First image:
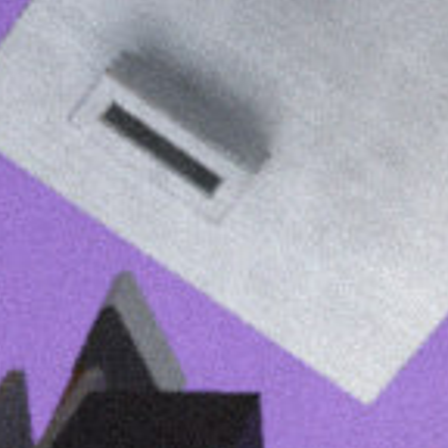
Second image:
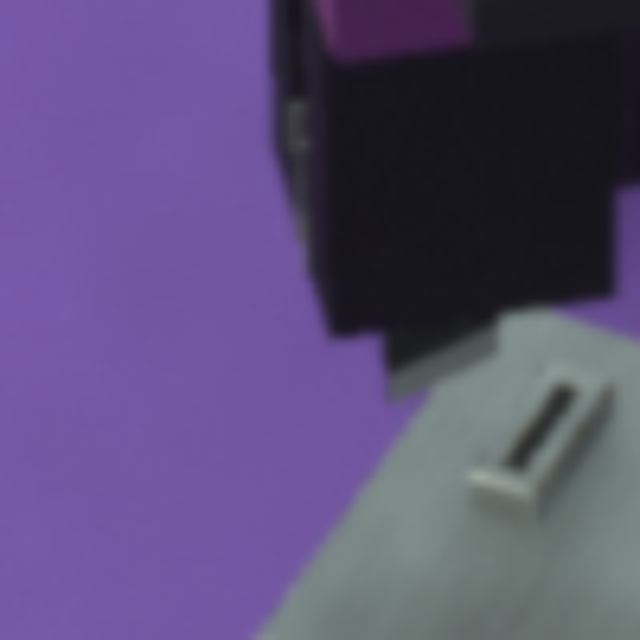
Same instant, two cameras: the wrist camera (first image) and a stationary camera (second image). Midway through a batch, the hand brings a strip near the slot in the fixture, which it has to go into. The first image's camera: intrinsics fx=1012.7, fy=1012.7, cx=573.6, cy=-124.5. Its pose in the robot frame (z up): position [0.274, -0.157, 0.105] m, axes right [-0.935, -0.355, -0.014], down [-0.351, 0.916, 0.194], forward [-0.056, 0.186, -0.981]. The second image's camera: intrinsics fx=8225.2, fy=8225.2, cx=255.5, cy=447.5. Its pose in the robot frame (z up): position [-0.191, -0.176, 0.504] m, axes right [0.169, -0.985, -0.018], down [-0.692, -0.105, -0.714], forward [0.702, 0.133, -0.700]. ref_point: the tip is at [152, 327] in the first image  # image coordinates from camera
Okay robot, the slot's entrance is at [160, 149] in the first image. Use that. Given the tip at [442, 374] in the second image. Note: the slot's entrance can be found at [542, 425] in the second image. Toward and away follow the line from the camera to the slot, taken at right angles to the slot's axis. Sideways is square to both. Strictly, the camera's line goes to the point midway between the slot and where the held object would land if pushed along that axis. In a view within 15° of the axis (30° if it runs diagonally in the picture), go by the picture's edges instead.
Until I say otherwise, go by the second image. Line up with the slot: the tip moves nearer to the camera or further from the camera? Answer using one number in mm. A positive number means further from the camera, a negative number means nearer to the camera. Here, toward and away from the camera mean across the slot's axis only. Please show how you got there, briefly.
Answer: The second image: tip at [442, 374], slot at [542, 425]
The first image: tip at [152, 327], slot at [160, 149]
Let g be the gap along the axis, d the offset away from the second image's camera, and s the offset to the right in the second image
s ≈ -8.3 mm
In the second image it looks 4.1 mm out along the axis: 0.72 g + 0.7 d + 0.01 s = 4.1
In the first image it looks 8.4 mm across the axis (right is positive): -0.86 d - 0.5 s = 8.4
Solving: g = 10.6 mm, d = -4.9 mm
Answer: 4.9

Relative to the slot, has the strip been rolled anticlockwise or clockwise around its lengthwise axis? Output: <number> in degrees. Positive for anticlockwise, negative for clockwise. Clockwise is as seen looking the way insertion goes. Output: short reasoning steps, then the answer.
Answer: Across its tip, its midline runs from [386, 400] to [497, 348]
Matched to the slot, that would run from [413, 420] to [470, 328]
So it's rolled about 34° clockwise
Answer: -34

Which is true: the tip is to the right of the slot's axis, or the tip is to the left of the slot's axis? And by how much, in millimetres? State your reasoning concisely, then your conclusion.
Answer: Tip at [442, 374], slot at [542, 425]
Gap along the axis ≈ 10.5 mm
Pushed straight in, it lands at [442, 466]
Its miss has a component of 99.8 px to the left
Scale that way ≈ 12.08 px/mm
Offset = 99.8 / 12.08 = 8.3 mm
Answer: Left, 8.3 mm

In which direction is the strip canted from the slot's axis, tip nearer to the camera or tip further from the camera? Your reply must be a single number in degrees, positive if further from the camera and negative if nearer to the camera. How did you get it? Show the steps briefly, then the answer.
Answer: If it were straight, the strip would be seen about 46° from end-on
It's seen about 37° from end-on
Its back end leans 46 - 37 = 9° nearer to the camera, so its tip points further from the camera
Answer: 9

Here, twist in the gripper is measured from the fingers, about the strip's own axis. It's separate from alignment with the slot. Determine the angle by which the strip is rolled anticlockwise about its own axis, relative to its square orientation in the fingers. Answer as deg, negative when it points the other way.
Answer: 18

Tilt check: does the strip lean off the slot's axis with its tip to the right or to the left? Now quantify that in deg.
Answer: Right, 1°

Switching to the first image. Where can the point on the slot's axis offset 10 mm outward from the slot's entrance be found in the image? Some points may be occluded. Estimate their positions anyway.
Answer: [104, 212]

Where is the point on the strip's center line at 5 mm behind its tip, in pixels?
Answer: [133, 375]

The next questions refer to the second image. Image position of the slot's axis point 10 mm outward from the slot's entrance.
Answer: [543, 337]

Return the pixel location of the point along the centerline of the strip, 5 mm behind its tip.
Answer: [441, 337]

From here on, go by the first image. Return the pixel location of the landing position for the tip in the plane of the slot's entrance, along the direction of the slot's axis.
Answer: [204, 249]
